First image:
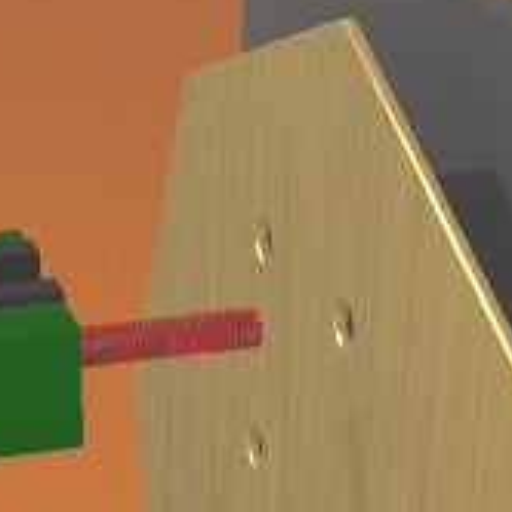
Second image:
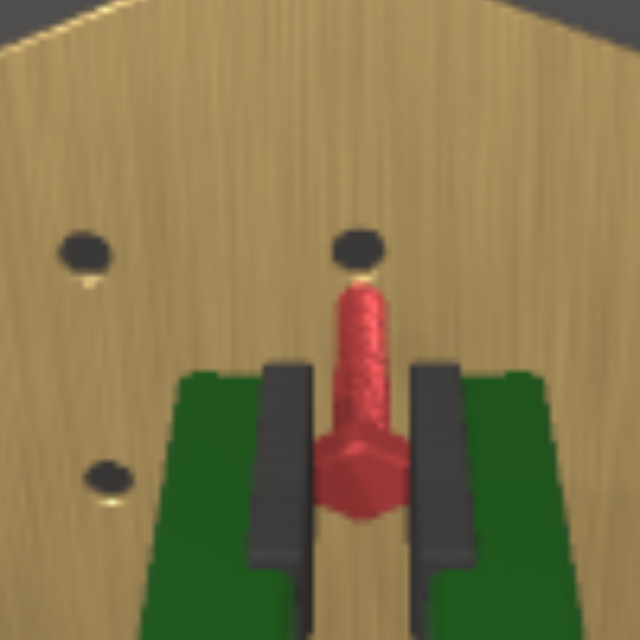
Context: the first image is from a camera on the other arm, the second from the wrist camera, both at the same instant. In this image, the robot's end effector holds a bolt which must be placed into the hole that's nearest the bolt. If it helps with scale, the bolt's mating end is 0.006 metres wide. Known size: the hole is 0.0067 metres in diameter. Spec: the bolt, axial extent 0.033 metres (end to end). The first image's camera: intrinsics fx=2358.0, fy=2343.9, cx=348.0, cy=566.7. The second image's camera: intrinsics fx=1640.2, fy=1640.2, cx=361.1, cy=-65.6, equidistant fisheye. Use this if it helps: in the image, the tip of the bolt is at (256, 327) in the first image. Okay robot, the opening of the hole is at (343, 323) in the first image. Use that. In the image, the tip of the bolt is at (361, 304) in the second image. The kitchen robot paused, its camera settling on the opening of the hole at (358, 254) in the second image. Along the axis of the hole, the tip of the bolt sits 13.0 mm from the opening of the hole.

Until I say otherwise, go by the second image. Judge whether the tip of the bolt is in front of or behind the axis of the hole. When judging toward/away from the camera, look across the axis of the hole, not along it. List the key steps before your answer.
The second image: tip at (361, 304), hole at (358, 254)
The first image: tip at (256, 327), hole at (343, 323)
Let g be the gap along the axis, d the offset away from the second image's camera, and s the offset to the right in the second image
s ≈ 0.0 mm
In the second image it looks 5.8 mm out along the axis: 0.5 g + 0.87 d = 5.8
In the first image it looks 12.1 mm out along the axis: 0.94 g + 0.13 d - 0.33 s = 12.1
Solving: g = 13.0 mm, d = -0.8 mm
=> In front
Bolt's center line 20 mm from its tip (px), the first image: (117, 343)
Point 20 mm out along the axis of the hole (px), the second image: (364, 342)
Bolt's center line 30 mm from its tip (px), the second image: (361, 467)
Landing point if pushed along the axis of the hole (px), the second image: (358, 248)
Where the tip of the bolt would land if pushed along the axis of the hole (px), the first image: (343, 318)
